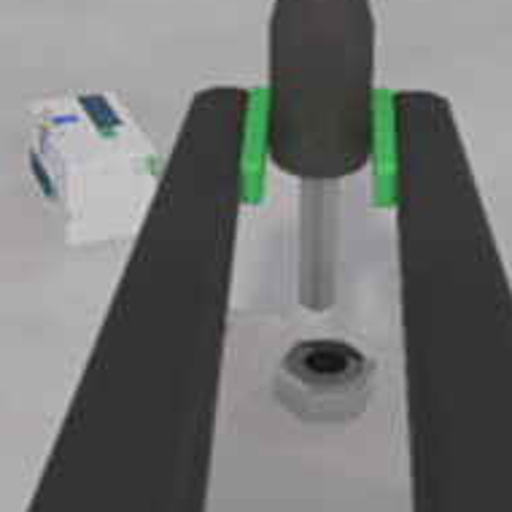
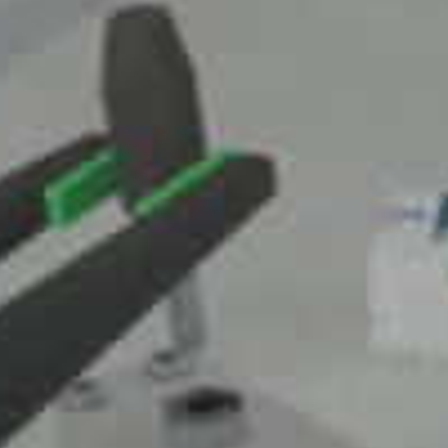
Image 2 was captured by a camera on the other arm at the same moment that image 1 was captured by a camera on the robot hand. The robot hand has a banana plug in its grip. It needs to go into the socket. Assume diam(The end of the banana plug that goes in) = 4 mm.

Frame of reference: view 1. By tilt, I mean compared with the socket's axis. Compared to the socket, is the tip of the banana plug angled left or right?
Right.
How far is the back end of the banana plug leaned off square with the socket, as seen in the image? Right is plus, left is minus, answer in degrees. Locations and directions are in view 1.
-2°
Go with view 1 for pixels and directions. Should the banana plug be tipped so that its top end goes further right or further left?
right
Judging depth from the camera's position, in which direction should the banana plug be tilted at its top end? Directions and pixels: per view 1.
Away from the camera's position
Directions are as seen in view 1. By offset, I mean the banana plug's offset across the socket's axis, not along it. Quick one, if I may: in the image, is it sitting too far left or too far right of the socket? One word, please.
left
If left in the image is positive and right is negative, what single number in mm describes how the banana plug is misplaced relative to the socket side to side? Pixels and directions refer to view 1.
+1.2 mm
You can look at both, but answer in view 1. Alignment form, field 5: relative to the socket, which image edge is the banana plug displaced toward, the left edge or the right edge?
Left edge
